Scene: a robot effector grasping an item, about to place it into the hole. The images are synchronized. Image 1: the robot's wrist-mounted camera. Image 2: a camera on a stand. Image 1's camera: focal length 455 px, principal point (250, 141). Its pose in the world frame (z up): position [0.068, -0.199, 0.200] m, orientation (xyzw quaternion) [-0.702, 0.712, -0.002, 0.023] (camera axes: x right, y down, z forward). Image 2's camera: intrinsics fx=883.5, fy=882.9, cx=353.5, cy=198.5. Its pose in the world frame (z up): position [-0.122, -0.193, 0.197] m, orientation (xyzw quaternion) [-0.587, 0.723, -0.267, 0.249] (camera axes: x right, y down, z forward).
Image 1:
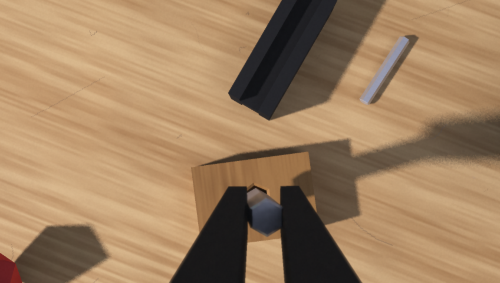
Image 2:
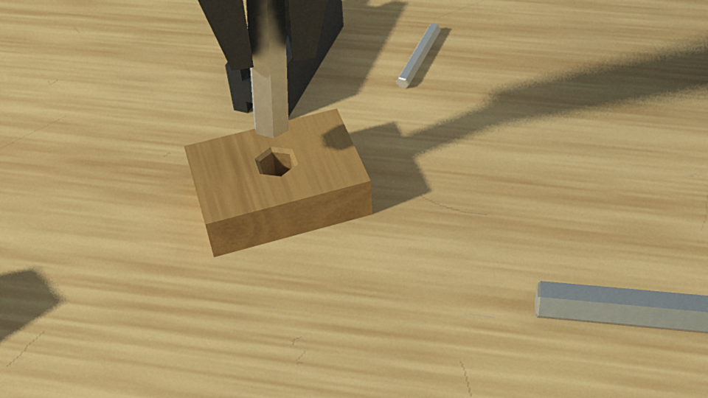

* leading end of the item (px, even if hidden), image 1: (255, 201)
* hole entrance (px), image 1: (256, 198)
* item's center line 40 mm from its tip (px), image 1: (265, 215)
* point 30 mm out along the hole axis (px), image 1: (254, 207)
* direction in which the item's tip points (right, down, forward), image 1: [-0.05, 0.04, 1.00]
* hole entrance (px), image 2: (276, 161)
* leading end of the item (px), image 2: (271, 127)
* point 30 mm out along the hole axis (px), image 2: (262, 76)
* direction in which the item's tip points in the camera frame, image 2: [-0.03, 0.69, 0.72]
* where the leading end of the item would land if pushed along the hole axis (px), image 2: (276, 161)
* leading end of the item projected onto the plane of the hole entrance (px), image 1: (256, 198)
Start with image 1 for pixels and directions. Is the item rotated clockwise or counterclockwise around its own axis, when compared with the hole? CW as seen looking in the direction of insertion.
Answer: clockwise
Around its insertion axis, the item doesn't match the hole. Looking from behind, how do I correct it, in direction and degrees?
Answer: Counter-clockwise by 7°
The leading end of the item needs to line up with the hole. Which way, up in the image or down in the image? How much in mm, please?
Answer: 0.0 mm
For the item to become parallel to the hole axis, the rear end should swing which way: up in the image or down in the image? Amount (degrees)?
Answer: 0 degrees
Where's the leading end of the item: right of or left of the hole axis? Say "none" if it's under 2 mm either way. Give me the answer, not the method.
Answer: none
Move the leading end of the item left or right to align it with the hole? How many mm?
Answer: left, 0.1 mm
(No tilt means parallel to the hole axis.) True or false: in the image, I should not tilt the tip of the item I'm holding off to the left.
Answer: True
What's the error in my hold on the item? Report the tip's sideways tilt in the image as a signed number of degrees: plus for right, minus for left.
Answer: -5°
